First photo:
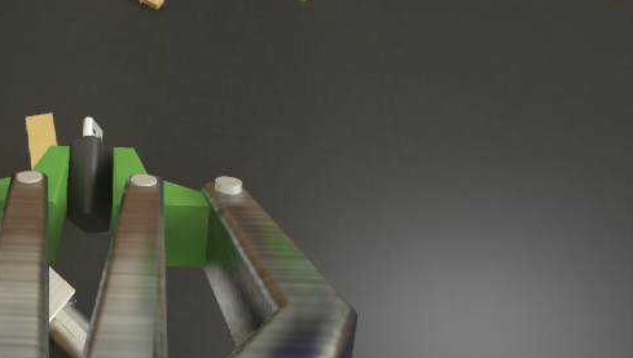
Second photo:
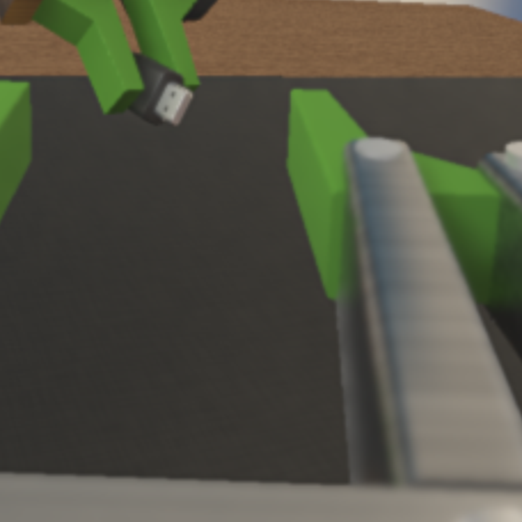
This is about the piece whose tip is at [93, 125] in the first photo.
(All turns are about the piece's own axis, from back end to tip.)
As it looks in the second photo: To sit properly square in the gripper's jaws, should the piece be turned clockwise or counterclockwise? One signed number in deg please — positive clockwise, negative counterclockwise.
-24
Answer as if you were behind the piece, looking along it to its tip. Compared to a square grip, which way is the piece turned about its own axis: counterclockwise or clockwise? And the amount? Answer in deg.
Counterclockwise, 24°
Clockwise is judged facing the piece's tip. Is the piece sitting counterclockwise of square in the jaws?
No
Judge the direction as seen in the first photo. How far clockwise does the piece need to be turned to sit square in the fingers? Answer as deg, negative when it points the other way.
+24
